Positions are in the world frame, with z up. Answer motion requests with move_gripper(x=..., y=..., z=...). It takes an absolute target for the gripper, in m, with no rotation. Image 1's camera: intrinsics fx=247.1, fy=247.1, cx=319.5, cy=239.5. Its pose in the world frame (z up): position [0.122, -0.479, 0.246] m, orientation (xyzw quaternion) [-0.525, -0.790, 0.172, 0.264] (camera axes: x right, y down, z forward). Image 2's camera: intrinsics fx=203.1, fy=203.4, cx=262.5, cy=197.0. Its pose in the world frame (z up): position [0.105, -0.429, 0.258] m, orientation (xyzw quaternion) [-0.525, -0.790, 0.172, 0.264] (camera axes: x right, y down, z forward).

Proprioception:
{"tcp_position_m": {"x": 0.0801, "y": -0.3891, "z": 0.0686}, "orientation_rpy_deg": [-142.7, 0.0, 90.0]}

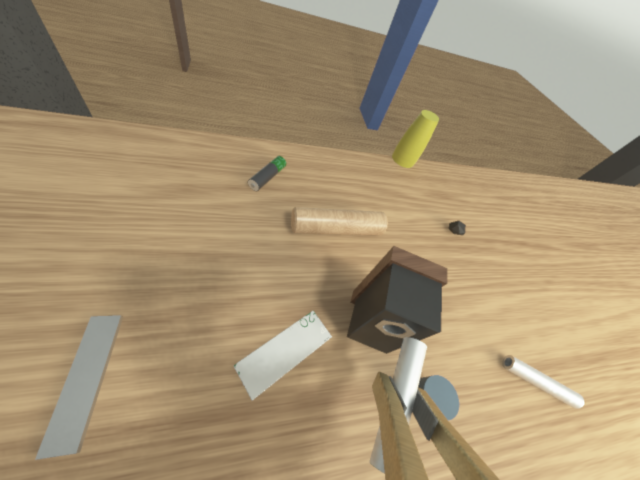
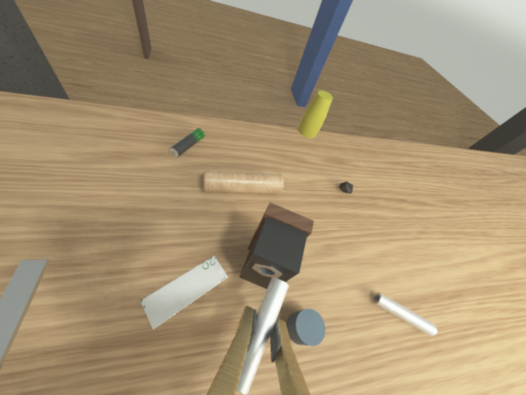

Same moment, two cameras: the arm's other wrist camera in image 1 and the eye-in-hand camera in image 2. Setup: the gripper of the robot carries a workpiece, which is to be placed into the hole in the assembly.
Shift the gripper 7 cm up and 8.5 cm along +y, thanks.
move_gripper(x=0.0801, y=-0.3041, z=0.1386)
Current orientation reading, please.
[-142.7, 0.0, 90.0]
